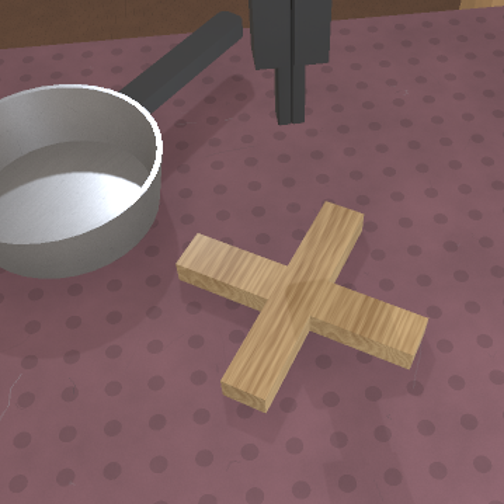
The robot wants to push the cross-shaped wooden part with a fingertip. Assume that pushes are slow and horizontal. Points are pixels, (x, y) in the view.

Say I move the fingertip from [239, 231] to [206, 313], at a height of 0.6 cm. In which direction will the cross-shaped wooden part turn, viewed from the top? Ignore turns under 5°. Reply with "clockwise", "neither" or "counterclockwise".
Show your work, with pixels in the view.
In the view, it goes mostly down.
The center of mass is at [298, 298].
The push's line passes left of the center of mass.
Pushing down, left of the center of mass, turns it counterclockwise.
Answer: counterclockwise
